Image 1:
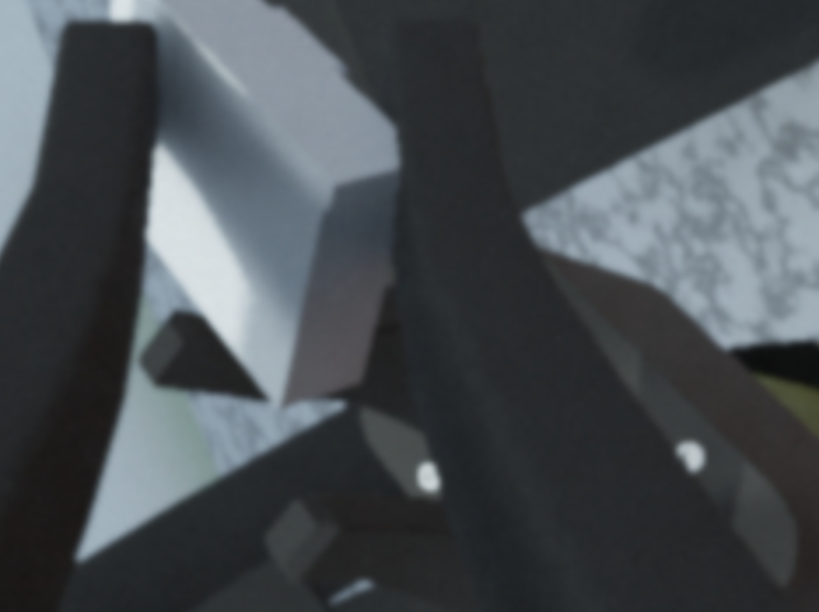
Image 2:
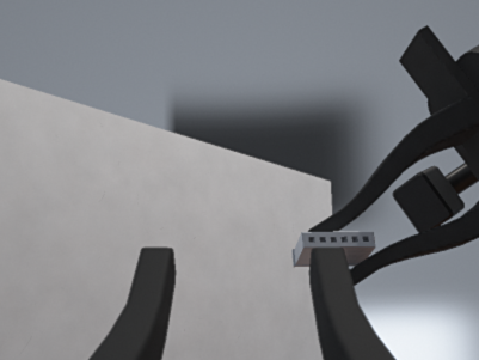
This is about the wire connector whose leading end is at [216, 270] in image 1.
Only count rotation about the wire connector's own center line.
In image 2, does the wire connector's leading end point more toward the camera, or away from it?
Toward
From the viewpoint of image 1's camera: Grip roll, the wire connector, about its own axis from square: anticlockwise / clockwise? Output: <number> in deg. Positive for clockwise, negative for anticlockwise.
-32
